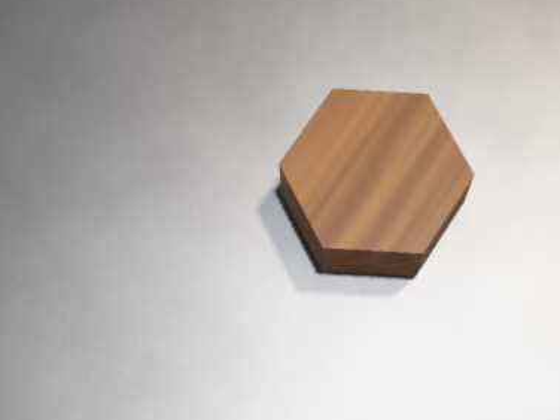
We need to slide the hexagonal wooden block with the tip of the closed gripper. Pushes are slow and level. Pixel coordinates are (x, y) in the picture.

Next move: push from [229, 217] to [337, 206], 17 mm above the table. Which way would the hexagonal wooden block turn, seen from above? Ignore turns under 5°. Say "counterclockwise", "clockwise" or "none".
counterclockwise
